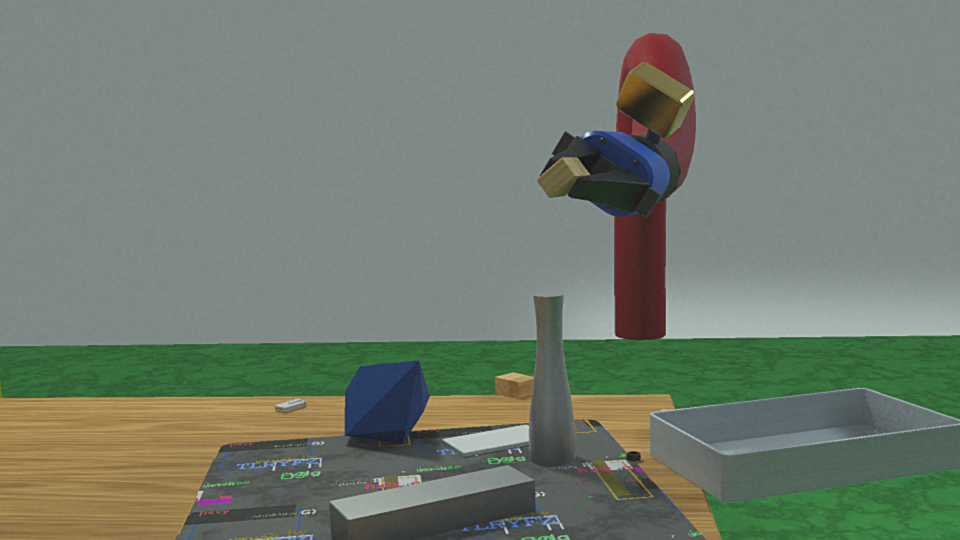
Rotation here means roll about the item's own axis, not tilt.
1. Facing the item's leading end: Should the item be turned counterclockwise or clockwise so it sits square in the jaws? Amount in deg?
counterclockwise, 19 deg

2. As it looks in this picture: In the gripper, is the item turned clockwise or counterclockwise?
clockwise

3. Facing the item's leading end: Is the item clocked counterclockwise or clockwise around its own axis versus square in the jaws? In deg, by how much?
clockwise, 19 deg

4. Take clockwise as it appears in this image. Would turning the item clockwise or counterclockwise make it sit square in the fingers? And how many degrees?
counterclockwise, 19 deg

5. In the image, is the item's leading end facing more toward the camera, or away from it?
toward
